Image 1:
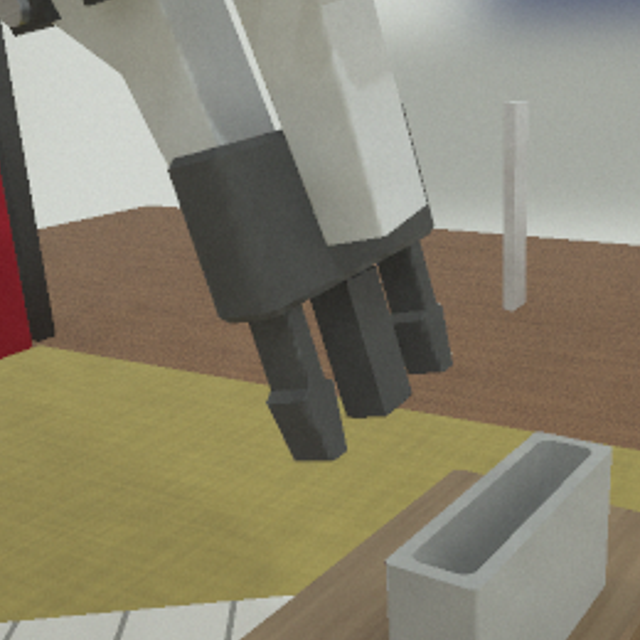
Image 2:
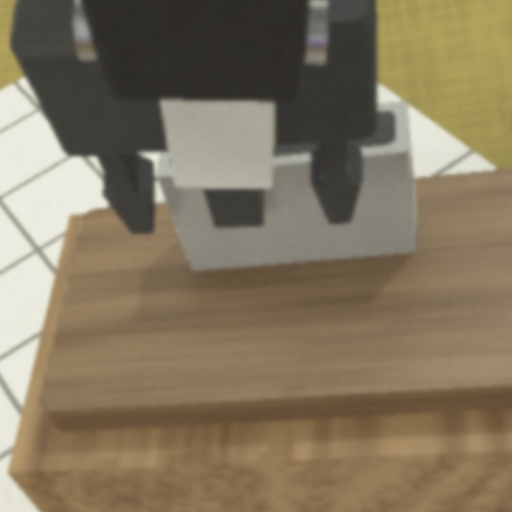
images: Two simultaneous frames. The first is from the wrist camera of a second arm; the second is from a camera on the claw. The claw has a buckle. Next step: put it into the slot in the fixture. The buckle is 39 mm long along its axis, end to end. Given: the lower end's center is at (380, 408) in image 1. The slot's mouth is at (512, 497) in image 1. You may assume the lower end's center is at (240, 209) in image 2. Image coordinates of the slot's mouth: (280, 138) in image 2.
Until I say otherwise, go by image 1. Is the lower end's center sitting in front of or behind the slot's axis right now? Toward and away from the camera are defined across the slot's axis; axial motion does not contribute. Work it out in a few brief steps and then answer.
Image 1: lower end at (380, 408), slot at (512, 497)
Image 2: lower end at (240, 209), slot at (280, 138)
Let g be the gap along the axis, d the offset away from image 1's camera, and s the offset to the right in image 1
s ≈ -17.3 mm
In image 1 it looks 12.1 mm out along the axis: 0.88 g + 0.47 d + 0.04 s = 12.1
In image 2 it looks -7.9 mm across the axis (right is positive): -0.94 d - 0.33 s = -7.9
Solving: g = 6.8 mm, d = 14.5 mm
So: behind

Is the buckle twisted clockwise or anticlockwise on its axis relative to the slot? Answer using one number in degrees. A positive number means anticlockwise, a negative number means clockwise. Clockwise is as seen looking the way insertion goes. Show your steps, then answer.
Across its lower end, its midline runs from (361, 409) to (400, 407)
Matched to the slot, that would run from (361, 408) to (400, 407)
So it's rolled about 1° anticlockwise
So: +1

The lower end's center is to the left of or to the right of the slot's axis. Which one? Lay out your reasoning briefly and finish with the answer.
Lower end at (380, 408), slot at (512, 497)
Gap along the axis ≈ 6.8 mm
Pushed straight in, it lands at (382, 452)
Its miss has a component of 128.1 px to the left
Scale that way ≈ 7.41 px/mm
Offset = 128.1 / 7.41 = 17.3 mm
So: left

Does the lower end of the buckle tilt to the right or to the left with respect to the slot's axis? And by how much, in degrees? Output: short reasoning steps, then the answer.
Lower end at (380, 408)
20 mm back along its center line: (339, 271)
If it were straight, that would be at (374, 268)
The difference has a component of 35.0 px to the left
At about 7.57 px/mm, that's 35.0 / 7.57 = 4.6 mm
Its top leans asin(4.6 / 20) = 13° that way, so its lower end points to the right
So: 13° right

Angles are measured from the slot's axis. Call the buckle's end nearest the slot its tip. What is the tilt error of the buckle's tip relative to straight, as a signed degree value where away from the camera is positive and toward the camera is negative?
-2°

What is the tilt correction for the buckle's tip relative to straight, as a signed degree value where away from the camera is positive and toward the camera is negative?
+2°
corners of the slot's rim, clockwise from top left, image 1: (406, 558), (543, 438), (595, 449), (470, 577)
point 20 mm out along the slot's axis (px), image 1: (513, 349)
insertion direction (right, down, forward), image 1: [0.01, 0.94, 0.34]
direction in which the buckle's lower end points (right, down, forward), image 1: [0.24, 0.92, 0.30]
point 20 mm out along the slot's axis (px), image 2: (256, 30)
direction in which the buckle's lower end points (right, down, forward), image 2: [0.10, 0.35, 0.93]
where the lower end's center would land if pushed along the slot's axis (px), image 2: (250, 242)
